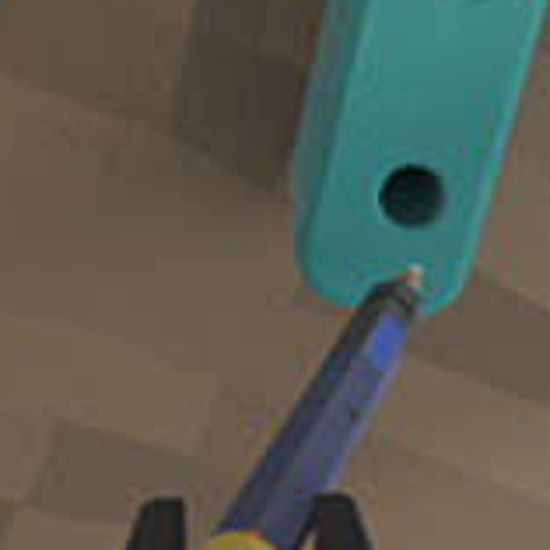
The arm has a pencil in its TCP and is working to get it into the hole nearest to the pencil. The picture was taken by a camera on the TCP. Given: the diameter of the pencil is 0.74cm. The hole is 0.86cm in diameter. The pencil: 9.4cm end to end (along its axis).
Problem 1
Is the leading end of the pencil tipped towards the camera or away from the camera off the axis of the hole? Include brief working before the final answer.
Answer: Leading end at (415, 268)
50 mm back along its center line: (336, 406)
If it were straight, that would be at (461, 426)
The difference has a component of 49.9 px towards the camera
At about 8.87 px/mm, that's 49.9 / 8.87 = 5.6 mm
Its back end leans asin(5.6 / 50) = 6° that way, so its leading end points away from the camera
So: away
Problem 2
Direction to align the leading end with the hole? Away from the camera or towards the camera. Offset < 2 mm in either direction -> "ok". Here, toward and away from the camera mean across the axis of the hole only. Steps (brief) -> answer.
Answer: Leading end at (415, 268), hole at (411, 198)
Gap along the axis ≈ 2.9 mm
Pushed straight in, it lands at (413, 261)
Its miss has a component of 60.6 px away from the camera
Scale that way ≈ 7.13 px/mm
Offset = 60.6 / 7.13 = 8.5 mm
So: towards
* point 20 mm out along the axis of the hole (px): (426, 244)
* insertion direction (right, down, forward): [-0.02, -0.45, 0.89]
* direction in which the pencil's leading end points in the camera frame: [0.24, -0.41, 0.88]
